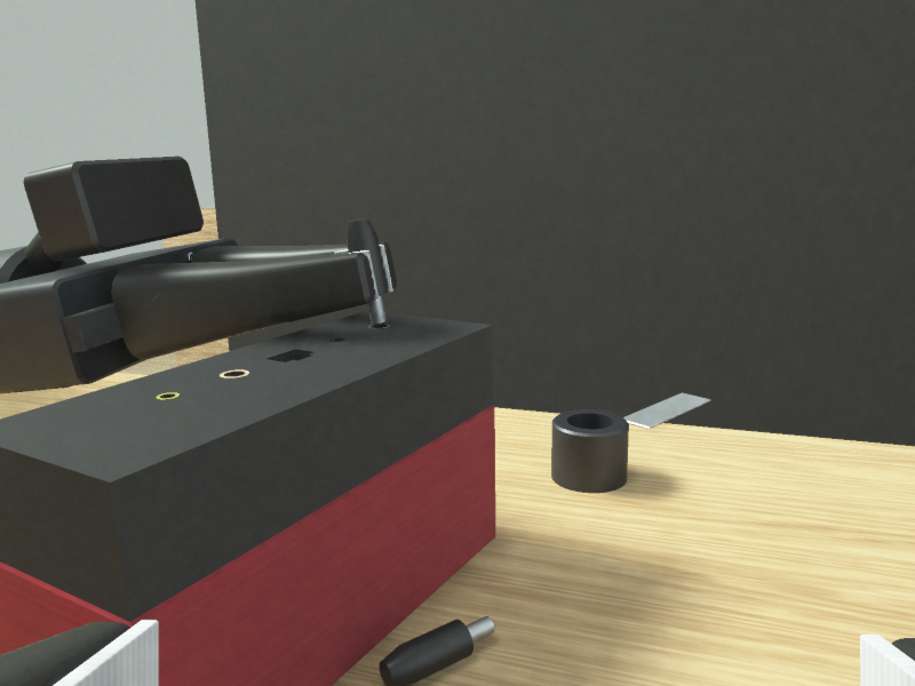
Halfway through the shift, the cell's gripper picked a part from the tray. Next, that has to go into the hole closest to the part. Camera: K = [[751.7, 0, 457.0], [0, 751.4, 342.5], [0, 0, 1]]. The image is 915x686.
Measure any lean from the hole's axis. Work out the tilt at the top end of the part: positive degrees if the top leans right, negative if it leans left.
-9°
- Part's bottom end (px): (379, 324)
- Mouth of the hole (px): (379, 326)
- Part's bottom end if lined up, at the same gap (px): (378, 322)
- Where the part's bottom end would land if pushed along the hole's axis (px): (379, 328)
